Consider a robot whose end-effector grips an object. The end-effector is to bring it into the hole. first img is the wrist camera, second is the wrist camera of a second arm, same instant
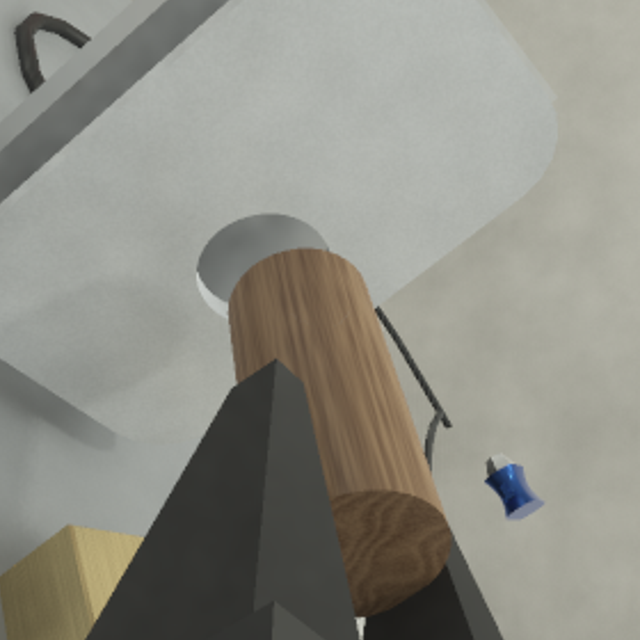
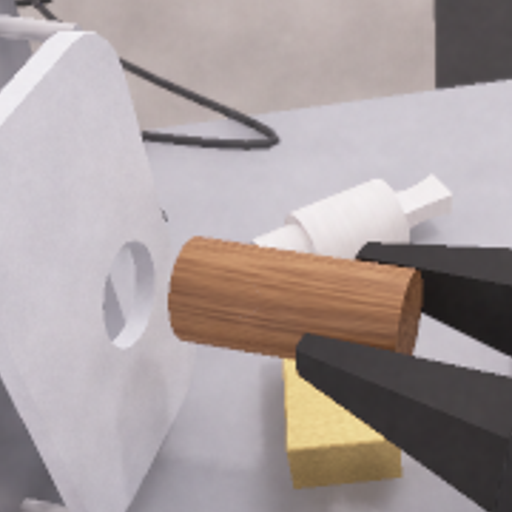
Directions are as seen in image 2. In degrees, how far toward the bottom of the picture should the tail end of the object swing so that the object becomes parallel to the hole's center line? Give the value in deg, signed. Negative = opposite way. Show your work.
Tip at (191, 289)
50 mm back along its center line: (375, 318)
If it were straight, that would be at (375, 318)
The difference has a component of 0.5 px toward the bottom of the picture
At about 3.93 px/mm, that's 0.5 / 3.93 = 0.1 mm
Its tail end leans asin(0.1 / 50) = 0° that way
So: 0
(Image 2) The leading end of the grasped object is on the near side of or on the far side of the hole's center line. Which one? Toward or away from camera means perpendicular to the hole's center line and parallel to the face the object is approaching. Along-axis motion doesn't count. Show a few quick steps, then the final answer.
Image 2: tip at (191, 289), hole at (130, 294)
Image 1: tip at (298, 307), hole at (264, 271)
Let g be the gap along the axis, d the offset away from image 2's camera, and s the offset downward in image 2
s ≈ -4.1 mm
In image 2 it looks 15.0 mm out along the axis: 0.9 g + 0.44 d = 15.0
In image 1 it looks 8.2 mm out along the axis: 0.58 g + 0.79 d - 0.2 s = 8.2
Solving: g = 18.9 mm, d = -4.5 mm
So: Near side
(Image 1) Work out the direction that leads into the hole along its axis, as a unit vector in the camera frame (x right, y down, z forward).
[-0.18, -0.52, 0.84]
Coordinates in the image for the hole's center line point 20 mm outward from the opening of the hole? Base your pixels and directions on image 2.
(199, 306)
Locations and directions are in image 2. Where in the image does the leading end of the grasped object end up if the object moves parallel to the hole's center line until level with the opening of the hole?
(124, 278)
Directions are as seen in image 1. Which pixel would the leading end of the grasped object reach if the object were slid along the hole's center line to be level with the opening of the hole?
(286, 252)
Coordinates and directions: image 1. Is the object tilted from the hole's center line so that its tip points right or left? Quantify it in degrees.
0°
